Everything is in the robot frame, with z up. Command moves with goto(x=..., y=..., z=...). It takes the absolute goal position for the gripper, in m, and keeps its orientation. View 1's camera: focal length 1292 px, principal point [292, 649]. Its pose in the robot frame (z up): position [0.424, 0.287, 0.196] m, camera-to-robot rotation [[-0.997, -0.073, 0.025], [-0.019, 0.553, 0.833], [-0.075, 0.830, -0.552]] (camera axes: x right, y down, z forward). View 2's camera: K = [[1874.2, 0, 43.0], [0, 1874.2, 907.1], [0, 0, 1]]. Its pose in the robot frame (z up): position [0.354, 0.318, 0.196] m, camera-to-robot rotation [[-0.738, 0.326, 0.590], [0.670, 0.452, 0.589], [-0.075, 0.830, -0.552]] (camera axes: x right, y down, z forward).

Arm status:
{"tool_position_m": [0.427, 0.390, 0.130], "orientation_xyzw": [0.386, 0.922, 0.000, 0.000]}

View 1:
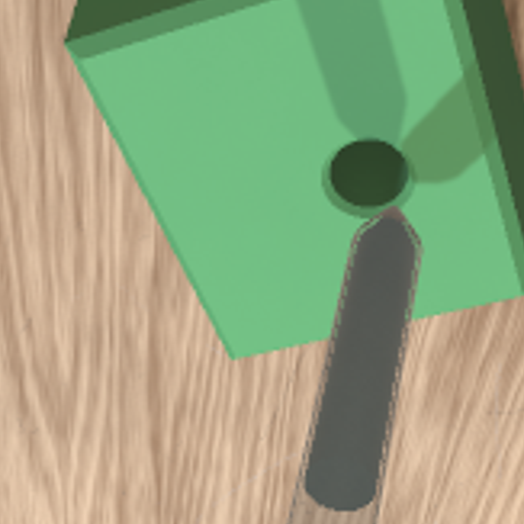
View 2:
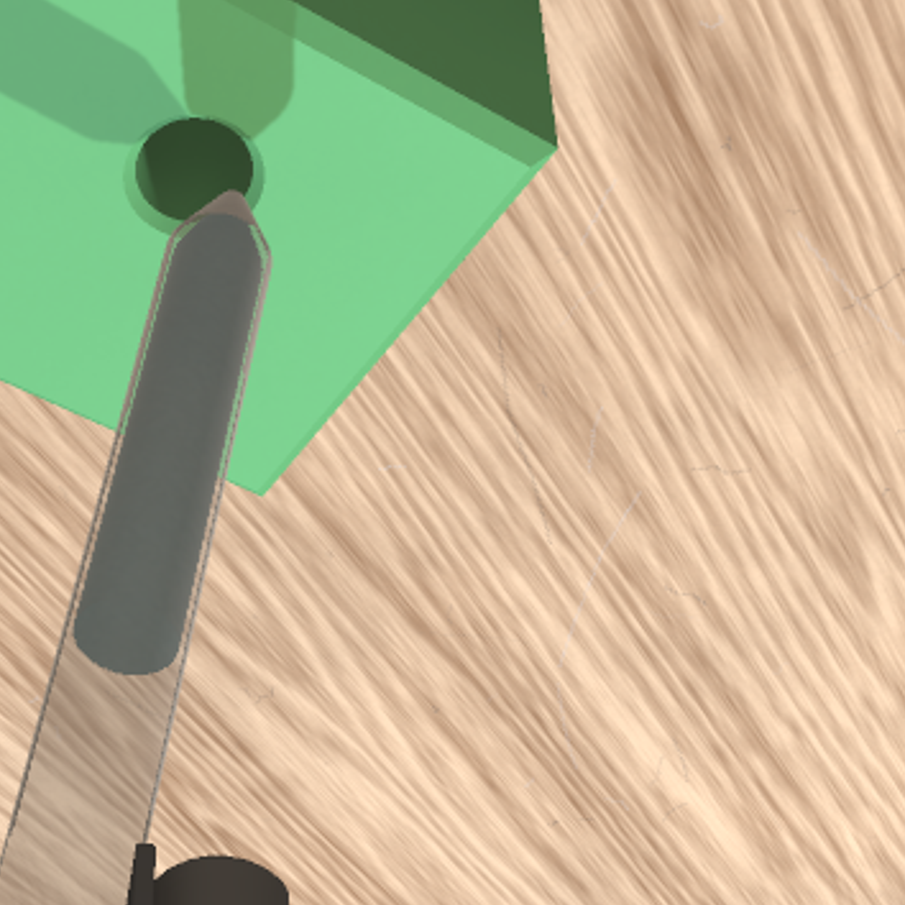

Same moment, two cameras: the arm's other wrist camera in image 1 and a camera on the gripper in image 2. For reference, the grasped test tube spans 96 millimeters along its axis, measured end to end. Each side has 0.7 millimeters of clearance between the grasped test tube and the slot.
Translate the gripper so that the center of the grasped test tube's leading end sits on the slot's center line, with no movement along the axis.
goto(x=0.431, y=0.389, z=0.130)

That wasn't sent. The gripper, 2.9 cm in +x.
goto(x=0.456, y=0.390, z=0.130)
